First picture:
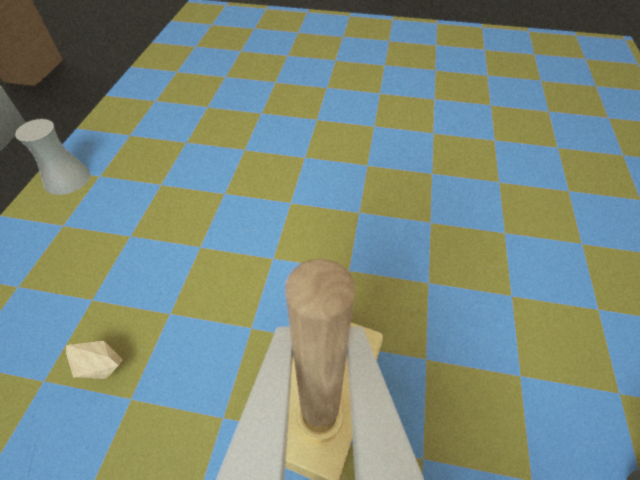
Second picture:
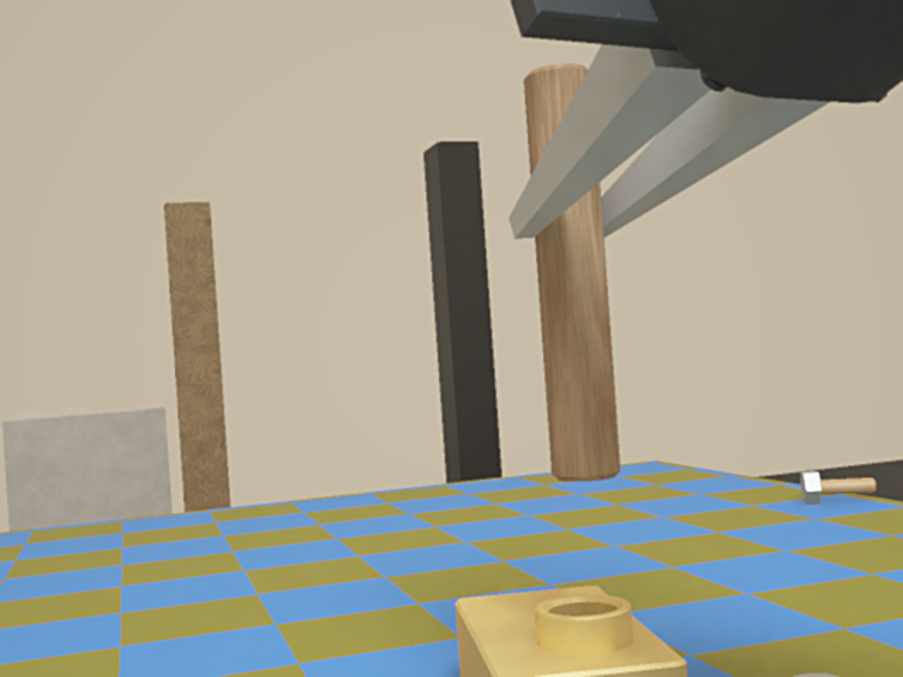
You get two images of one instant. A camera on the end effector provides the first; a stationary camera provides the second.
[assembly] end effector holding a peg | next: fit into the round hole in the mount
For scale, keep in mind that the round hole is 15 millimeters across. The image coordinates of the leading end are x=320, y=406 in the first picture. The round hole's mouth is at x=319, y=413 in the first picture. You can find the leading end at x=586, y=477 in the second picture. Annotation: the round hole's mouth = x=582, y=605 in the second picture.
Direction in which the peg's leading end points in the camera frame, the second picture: [0.07, 1.00, -0.01]
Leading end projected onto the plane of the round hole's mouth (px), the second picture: x=595, y=609
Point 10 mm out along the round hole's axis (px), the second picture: x=579, y=559
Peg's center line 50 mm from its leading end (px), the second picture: x=569, y=243
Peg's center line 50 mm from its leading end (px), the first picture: x=320, y=353
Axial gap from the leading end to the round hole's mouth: 28.0 mm
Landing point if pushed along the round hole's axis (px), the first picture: x=320, y=425

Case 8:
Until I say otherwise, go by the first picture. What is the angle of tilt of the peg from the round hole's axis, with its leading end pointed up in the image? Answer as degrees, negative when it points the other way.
0

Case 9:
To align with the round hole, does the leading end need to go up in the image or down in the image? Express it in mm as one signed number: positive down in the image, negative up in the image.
-4.8

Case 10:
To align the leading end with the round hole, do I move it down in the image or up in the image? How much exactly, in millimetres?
Up, 4.8 mm
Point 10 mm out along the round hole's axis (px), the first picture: x=319, y=406

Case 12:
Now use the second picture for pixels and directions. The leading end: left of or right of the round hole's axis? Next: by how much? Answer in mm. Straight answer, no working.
Right, 2.8 mm

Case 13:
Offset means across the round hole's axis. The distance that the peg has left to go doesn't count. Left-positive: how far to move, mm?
2.8 mm
